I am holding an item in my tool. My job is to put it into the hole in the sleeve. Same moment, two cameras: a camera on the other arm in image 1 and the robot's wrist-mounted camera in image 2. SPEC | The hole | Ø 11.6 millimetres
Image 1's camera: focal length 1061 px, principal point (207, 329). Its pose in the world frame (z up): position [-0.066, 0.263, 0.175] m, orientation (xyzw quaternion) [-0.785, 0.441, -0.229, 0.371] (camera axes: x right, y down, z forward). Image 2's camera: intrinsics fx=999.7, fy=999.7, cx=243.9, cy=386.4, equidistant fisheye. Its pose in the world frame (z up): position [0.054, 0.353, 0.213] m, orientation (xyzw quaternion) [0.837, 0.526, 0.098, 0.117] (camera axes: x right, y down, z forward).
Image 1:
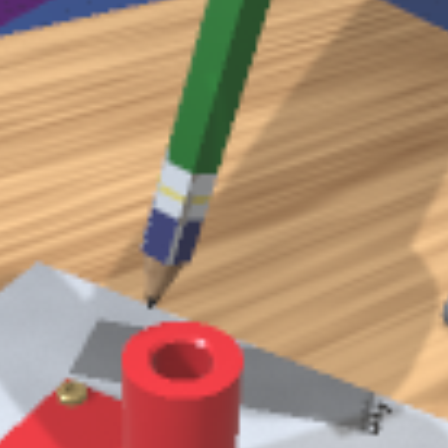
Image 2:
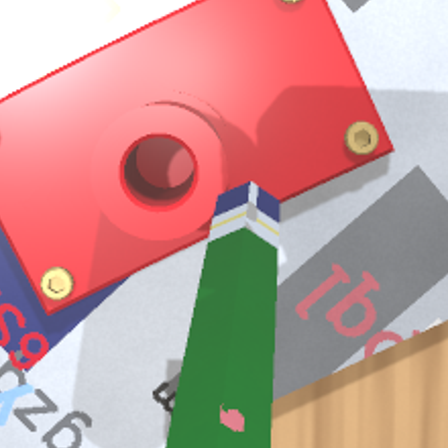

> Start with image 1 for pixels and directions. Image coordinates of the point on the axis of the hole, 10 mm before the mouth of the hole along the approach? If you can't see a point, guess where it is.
(183, 315)
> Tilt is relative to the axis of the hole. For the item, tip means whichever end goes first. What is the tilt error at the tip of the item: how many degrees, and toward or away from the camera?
3° toward the camera
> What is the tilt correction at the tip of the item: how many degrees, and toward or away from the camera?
3° away from the camera
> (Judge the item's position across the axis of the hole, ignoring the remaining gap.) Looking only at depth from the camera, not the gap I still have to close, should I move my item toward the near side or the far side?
Toward the near side.
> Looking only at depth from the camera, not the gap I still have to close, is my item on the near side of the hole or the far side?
It's on the far side.
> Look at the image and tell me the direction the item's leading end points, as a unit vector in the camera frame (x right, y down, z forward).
[-0.26, 0.79, 0.56]
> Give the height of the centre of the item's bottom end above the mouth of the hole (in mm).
1.3 mm
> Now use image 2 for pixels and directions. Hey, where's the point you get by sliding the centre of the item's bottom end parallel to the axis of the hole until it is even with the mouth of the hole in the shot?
(250, 185)
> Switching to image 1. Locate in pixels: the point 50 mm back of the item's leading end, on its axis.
(218, 70)
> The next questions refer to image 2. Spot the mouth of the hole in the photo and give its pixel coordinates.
(158, 172)
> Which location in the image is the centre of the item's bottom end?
(250, 186)
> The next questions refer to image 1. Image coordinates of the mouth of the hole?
(182, 358)
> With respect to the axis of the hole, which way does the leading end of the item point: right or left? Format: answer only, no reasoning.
Left
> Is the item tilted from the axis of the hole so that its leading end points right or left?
Left
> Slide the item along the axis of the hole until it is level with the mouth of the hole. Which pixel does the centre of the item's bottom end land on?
(150, 312)
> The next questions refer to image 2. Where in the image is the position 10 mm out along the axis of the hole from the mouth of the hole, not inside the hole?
(156, 178)
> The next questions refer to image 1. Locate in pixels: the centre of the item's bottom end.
(150, 307)
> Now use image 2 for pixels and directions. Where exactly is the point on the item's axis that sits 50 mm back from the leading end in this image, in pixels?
(234, 322)
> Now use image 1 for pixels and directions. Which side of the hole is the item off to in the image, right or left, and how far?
Left, 6.2 mm
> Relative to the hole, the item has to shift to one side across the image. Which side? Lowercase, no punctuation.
right
